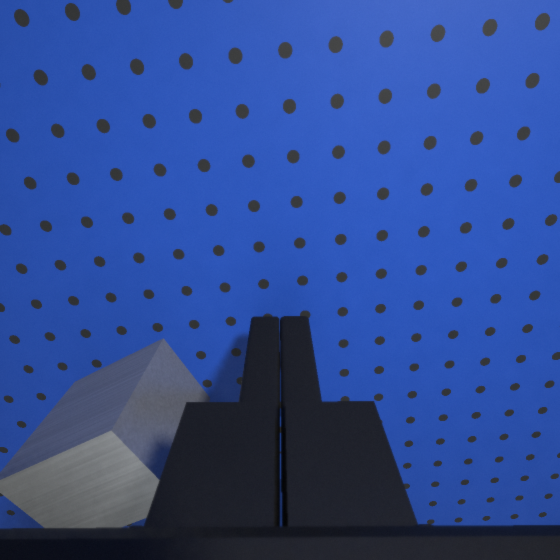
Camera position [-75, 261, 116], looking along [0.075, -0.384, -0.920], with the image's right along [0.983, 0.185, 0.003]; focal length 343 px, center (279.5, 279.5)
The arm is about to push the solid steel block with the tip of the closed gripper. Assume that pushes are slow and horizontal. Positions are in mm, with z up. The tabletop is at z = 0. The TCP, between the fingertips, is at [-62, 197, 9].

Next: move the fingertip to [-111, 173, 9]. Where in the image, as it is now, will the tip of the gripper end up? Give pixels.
[142, 363]

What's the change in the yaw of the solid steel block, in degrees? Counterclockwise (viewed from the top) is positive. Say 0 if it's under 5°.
33

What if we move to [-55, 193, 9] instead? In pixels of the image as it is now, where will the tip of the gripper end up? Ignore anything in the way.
[297, 341]

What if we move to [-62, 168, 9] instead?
[266, 392]
